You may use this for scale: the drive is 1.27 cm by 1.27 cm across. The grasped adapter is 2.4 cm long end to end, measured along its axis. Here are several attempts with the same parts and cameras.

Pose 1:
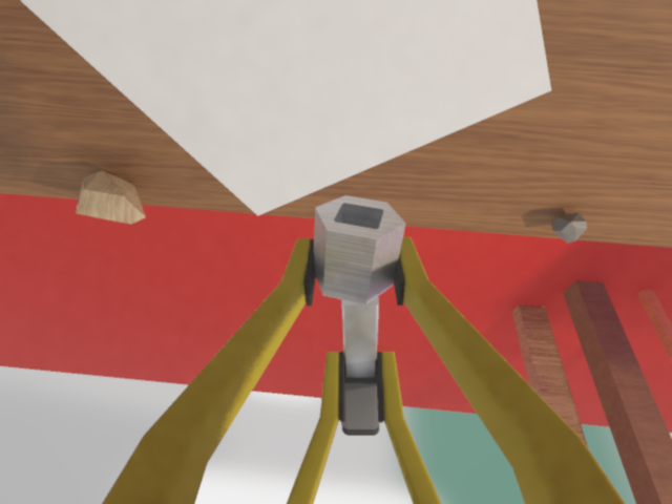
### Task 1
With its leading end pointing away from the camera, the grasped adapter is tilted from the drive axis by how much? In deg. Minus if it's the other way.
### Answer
0
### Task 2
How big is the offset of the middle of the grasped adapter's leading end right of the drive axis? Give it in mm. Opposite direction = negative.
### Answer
-2.6
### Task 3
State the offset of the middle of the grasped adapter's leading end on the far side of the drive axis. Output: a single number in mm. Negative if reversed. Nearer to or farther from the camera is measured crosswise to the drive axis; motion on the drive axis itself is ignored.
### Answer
-3.3
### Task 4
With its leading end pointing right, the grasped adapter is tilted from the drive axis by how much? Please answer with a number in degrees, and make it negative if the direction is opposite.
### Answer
-6
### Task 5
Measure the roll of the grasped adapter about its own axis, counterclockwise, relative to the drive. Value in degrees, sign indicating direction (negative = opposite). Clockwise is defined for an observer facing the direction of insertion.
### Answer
-12
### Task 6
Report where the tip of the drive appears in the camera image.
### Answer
(359, 292)
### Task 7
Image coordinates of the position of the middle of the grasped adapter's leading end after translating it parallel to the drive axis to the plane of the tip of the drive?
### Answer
(352, 299)
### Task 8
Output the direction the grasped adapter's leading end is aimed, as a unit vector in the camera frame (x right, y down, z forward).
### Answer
[-0.07, 0.82, 0.56]

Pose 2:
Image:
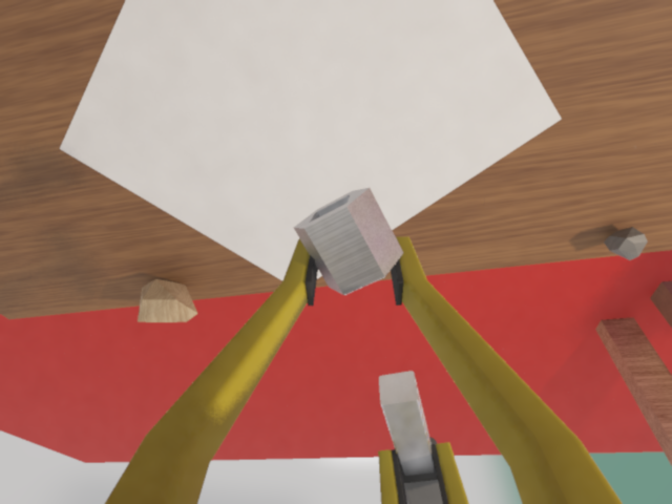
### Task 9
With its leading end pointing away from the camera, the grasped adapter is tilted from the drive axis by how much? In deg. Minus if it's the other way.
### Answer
-9
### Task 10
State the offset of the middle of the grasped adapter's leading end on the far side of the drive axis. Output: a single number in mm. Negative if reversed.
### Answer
11.8
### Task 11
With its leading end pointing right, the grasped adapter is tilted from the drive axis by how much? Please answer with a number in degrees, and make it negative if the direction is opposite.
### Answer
13
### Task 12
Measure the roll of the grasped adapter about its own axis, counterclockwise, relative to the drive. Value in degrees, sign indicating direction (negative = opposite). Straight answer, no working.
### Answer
0
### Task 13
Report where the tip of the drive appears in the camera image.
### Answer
(397, 387)
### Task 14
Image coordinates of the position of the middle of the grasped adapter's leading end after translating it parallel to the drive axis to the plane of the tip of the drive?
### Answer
(391, 363)
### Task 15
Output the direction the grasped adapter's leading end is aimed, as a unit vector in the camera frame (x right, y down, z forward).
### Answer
[0.48, 0.84, 0.26]

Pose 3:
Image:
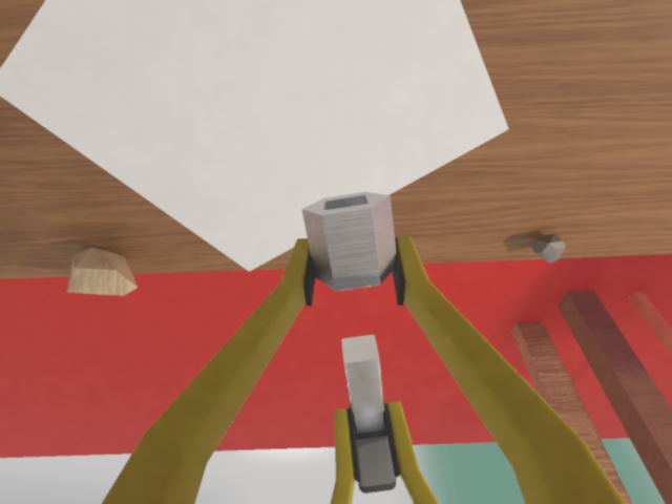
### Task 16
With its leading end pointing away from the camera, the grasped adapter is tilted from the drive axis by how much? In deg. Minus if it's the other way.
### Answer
-8
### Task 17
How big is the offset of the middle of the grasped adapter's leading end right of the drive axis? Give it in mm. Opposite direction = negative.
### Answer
1.9
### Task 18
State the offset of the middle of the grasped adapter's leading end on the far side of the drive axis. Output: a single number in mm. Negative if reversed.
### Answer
0.6
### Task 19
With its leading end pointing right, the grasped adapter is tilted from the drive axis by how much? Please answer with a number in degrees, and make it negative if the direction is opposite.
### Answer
1
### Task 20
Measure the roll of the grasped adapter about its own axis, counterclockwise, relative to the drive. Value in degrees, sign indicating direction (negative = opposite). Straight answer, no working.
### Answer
-2
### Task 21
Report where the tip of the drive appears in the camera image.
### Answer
(359, 348)
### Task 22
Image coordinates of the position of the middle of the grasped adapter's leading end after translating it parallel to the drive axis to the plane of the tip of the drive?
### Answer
(364, 346)
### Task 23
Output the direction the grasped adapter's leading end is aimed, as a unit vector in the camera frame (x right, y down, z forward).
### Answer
[0.15, 0.93, 0.34]

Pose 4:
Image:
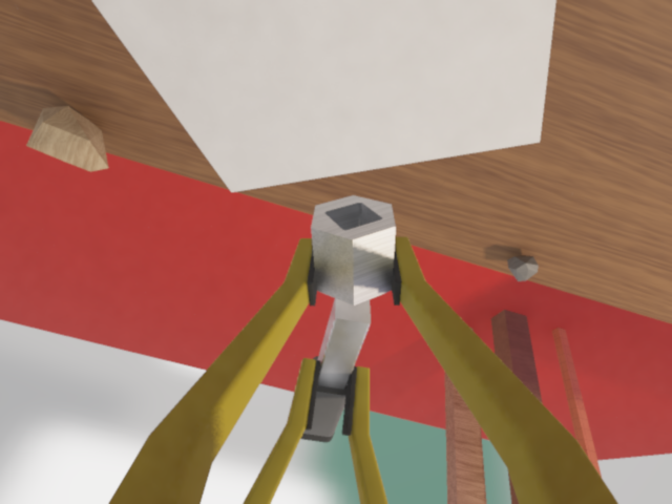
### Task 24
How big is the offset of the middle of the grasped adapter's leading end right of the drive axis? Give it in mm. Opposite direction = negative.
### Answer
-2.8
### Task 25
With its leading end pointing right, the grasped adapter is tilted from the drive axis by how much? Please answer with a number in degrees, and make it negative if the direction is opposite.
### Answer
14
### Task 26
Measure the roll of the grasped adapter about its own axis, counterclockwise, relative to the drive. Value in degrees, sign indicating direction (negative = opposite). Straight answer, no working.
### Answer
29
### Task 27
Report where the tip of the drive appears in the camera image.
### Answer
(352, 307)
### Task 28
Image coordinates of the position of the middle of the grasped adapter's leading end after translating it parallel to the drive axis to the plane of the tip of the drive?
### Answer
(345, 306)
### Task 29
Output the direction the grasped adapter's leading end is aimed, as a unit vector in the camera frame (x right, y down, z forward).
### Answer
[0.04, 0.83, 0.56]

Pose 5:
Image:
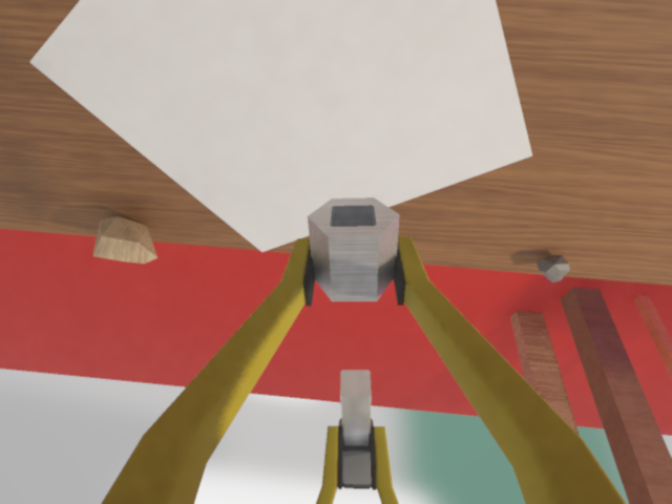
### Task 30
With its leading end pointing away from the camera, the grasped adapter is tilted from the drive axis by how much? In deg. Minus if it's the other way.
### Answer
0
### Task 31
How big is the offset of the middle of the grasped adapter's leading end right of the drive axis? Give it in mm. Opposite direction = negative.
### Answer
0.0
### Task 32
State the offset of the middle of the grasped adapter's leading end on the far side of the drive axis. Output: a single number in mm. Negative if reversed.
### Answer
0.0
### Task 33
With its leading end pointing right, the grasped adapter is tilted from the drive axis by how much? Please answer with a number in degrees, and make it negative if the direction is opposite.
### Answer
0
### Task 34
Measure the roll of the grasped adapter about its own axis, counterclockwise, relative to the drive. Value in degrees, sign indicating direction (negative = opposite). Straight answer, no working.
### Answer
0
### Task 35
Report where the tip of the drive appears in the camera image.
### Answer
(355, 382)
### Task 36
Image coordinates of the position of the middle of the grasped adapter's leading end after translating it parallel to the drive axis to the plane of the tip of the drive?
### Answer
(355, 382)
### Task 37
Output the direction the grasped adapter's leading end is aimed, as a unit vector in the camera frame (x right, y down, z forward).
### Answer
[0.04, 0.83, 0.56]
